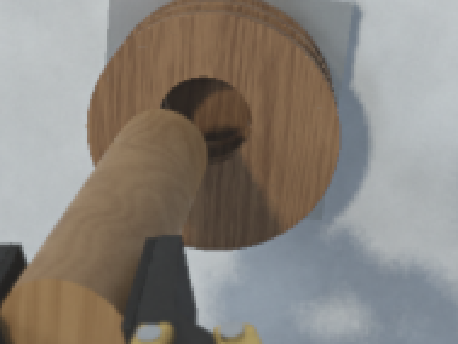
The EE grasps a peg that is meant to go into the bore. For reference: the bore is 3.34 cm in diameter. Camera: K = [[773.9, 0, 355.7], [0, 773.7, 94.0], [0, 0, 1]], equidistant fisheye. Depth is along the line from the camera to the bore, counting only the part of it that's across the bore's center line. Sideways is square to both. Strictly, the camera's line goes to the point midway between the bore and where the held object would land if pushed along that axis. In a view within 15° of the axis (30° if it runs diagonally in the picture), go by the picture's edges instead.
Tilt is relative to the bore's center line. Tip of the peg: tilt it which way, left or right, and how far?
3.7° to the left
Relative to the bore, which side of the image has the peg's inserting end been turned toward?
Right
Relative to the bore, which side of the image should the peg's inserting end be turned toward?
Left
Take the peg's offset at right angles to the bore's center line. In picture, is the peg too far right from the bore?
No
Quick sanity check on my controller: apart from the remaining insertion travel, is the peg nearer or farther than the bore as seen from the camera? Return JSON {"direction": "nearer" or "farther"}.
{"direction": "farther"}
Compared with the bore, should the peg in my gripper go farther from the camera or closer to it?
It should go closer to the camera.
